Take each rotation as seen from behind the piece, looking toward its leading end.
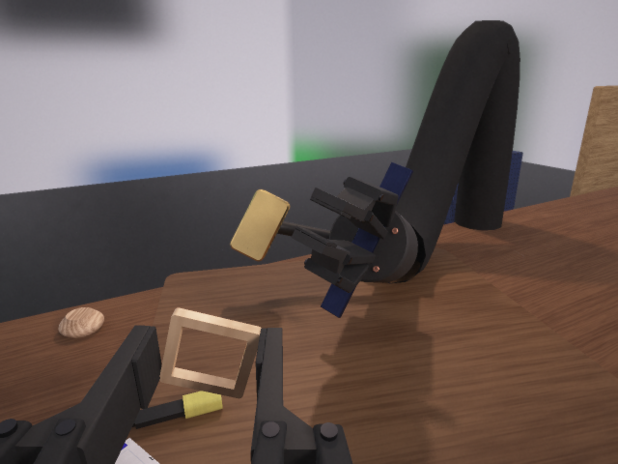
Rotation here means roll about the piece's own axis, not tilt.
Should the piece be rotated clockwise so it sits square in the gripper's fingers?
No
